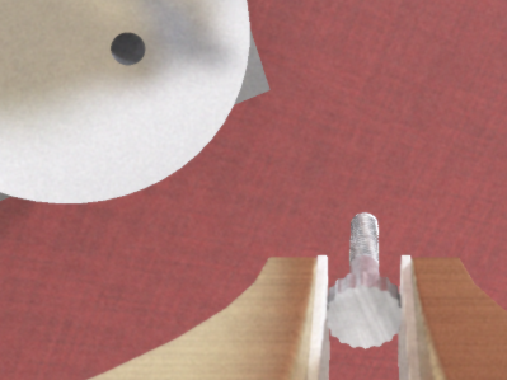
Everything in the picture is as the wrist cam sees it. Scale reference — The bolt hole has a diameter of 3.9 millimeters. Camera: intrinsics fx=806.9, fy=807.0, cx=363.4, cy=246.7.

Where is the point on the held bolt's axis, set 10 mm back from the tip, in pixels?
[364, 276]

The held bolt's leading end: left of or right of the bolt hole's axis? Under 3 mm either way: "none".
Right

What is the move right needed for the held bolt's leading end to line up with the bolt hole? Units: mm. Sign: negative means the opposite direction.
-18.3

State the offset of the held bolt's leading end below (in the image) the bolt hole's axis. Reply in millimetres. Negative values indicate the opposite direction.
13.3

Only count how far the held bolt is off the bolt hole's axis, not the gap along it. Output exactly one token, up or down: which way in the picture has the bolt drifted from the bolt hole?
down

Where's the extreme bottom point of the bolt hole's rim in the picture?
[130, 65]

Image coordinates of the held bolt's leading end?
[364, 223]

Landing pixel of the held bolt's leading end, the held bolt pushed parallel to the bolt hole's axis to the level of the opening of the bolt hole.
[283, 125]

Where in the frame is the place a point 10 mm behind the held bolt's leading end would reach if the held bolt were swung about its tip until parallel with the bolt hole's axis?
[404, 273]

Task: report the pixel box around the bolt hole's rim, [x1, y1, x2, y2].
[110, 32, 145, 65]

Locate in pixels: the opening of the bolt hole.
[128, 48]

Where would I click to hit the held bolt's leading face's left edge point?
[350, 224]

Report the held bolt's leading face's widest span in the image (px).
28

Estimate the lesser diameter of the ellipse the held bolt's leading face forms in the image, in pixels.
24
